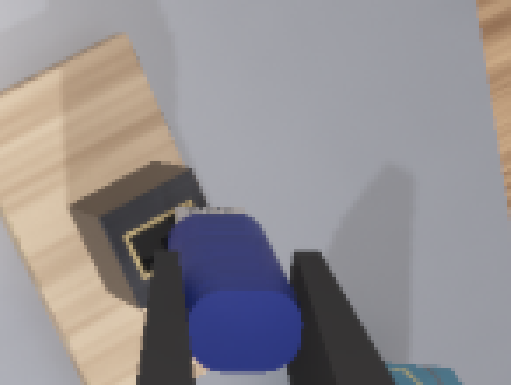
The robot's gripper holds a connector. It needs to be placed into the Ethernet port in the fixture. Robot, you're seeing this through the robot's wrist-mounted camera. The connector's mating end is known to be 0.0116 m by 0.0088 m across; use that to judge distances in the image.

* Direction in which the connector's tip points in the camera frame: [0.00, -0.28, 0.96]
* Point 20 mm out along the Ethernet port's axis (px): (211,255)
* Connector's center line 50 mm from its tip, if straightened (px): (354,267)
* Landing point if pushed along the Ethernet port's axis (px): (198,221)
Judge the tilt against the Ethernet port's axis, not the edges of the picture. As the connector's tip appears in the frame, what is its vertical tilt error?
Tip tilted up
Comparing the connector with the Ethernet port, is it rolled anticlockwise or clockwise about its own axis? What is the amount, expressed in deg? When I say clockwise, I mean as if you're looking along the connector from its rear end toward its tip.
Clockwise, 24 degrees
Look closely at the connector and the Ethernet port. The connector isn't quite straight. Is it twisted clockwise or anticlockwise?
clockwise
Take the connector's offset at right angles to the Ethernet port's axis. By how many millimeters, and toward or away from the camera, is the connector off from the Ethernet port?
4.5 mm away from the camera.
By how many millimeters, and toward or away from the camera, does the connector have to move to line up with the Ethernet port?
4.5 mm toward the camera.
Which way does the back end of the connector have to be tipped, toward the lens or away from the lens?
Away from the lens
